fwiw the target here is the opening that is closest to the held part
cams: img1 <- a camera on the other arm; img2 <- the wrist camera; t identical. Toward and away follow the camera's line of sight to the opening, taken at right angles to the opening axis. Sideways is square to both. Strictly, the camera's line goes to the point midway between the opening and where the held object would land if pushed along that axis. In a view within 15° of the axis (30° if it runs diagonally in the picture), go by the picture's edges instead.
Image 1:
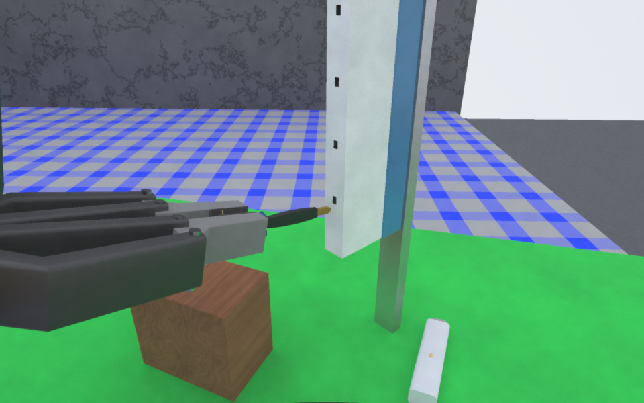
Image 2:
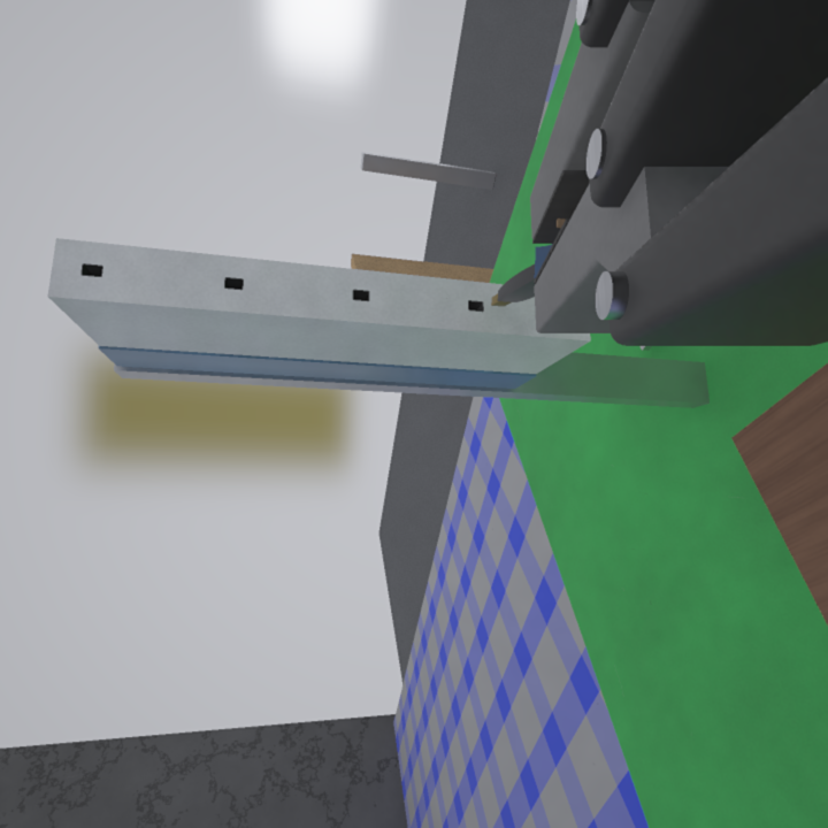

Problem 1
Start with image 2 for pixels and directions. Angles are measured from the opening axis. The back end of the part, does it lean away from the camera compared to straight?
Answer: No
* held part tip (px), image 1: (330, 209)
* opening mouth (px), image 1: (334, 200)
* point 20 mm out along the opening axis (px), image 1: (306, 211)
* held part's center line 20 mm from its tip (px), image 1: (297, 216)
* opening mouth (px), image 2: (476, 306)
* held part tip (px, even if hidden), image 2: (495, 303)
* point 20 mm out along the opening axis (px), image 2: (505, 272)
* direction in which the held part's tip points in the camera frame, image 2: [-0.19, -0.01, 0.98]
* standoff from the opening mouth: 0.0029 m
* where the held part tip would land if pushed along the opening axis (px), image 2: (491, 307)
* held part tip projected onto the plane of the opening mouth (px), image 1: (334, 207)
